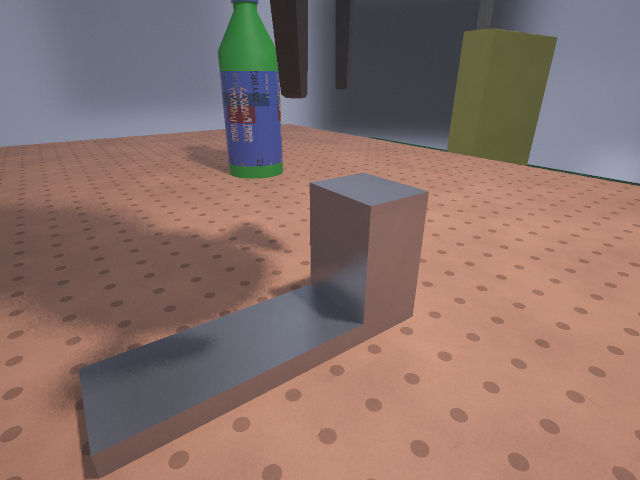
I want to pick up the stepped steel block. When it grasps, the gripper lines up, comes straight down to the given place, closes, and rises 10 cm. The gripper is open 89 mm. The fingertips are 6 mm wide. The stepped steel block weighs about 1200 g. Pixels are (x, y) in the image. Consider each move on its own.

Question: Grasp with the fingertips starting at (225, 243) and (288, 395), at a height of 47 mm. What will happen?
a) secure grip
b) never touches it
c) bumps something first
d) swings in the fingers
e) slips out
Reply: b

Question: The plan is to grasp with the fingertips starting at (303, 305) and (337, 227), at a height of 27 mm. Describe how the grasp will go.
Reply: It slips out as the fingers close.

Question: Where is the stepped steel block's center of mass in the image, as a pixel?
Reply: (325, 282)
